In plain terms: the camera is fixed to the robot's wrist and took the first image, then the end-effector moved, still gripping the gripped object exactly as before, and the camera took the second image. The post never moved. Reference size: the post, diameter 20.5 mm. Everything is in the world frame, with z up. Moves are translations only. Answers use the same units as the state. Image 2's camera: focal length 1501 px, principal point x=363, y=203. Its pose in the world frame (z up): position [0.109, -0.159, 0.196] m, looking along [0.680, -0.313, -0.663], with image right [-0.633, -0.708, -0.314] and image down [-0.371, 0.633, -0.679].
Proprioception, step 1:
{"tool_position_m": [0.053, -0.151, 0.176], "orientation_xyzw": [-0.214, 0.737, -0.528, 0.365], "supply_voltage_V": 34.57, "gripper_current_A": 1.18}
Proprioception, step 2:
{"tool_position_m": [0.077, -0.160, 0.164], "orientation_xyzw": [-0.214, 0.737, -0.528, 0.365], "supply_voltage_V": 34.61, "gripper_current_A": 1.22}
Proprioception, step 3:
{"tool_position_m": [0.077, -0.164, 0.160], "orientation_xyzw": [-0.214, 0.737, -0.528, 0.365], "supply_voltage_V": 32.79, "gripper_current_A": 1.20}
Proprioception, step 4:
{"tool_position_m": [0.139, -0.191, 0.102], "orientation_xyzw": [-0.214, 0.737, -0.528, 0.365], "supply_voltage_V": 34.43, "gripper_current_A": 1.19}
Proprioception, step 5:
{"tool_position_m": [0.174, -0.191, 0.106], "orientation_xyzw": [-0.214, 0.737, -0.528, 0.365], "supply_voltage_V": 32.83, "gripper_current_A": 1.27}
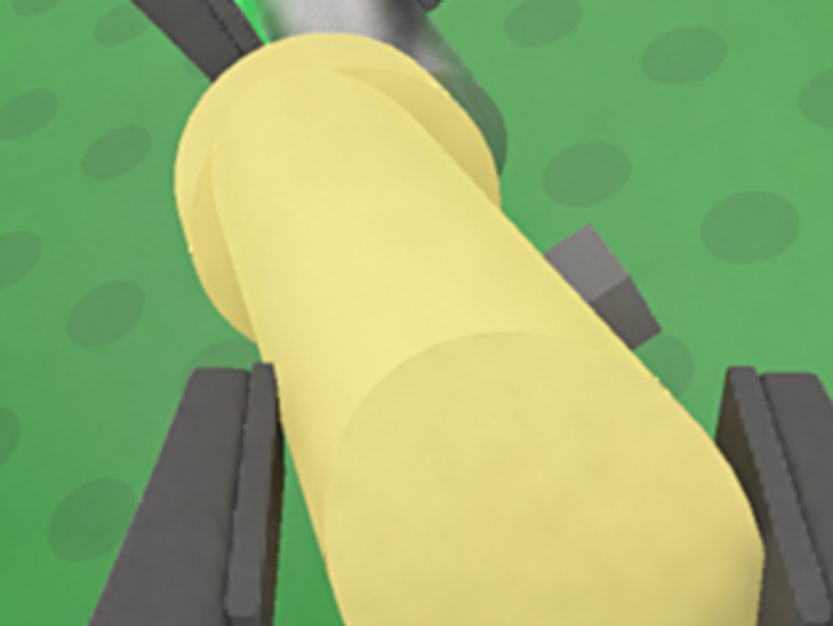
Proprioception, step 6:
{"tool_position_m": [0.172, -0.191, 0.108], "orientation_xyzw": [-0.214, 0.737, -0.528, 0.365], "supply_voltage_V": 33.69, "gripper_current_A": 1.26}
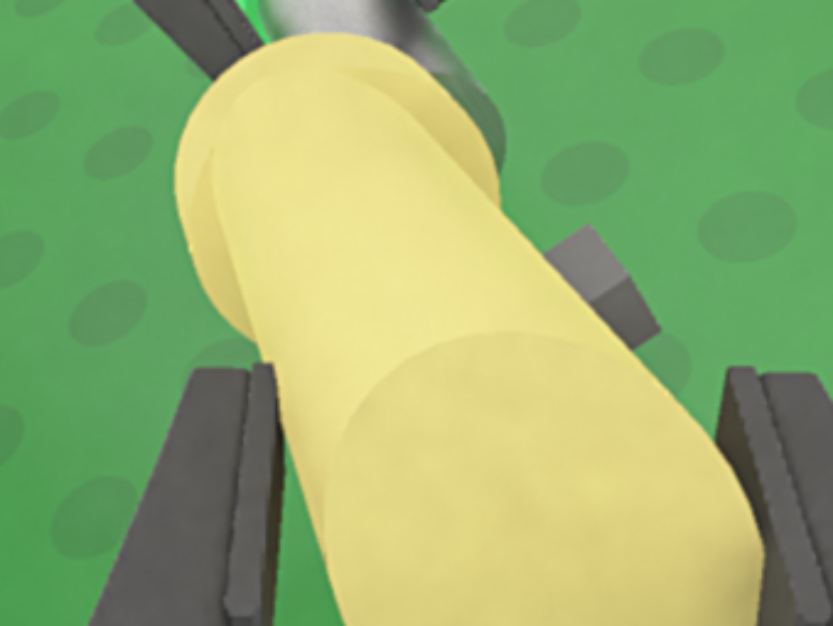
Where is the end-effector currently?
[0.172, -0.191, 0.108]

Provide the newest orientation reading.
[-0.214, 0.737, -0.528, 0.365]

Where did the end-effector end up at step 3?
[0.077, -0.164, 0.160]

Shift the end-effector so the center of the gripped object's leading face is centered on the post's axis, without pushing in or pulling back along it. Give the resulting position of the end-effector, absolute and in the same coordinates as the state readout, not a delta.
[0.166, -0.201, 0.103]
